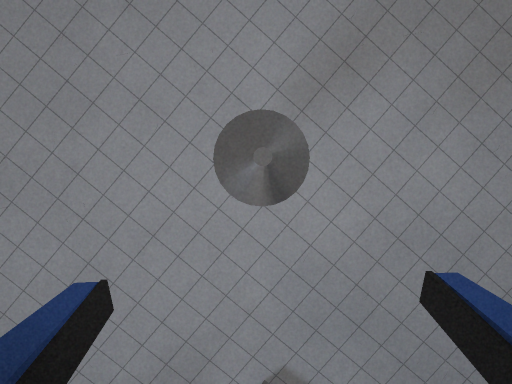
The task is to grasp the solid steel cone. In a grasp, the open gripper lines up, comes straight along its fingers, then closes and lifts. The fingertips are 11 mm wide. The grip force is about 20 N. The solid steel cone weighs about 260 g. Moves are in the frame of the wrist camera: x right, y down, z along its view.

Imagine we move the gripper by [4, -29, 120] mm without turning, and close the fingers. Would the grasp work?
No

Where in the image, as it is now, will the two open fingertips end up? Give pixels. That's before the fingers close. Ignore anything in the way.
[203, 193] and [329, 191]
